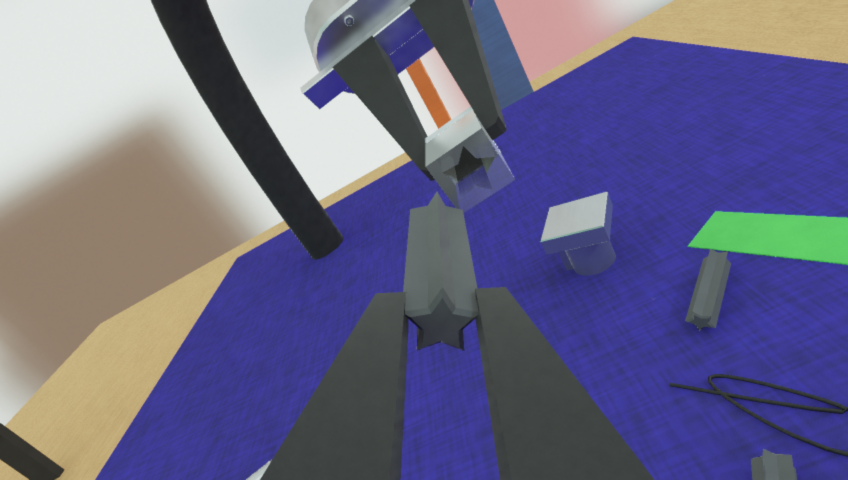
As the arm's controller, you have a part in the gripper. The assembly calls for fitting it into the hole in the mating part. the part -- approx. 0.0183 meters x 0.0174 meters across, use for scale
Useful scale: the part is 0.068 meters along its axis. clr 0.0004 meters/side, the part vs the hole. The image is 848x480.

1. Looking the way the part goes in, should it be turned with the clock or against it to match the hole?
Against it
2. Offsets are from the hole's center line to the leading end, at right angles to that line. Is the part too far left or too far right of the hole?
left
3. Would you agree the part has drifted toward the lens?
No
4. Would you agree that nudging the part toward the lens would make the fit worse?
No
